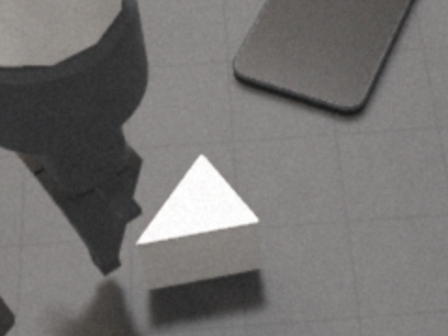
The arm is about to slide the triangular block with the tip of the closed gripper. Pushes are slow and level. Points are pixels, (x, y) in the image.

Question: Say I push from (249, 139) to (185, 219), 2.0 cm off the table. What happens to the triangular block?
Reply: It slides, and turns counterclockwise by about 30° (seen from above).

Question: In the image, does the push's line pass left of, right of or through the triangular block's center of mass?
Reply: Left of it

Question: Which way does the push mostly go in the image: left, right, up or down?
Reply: down
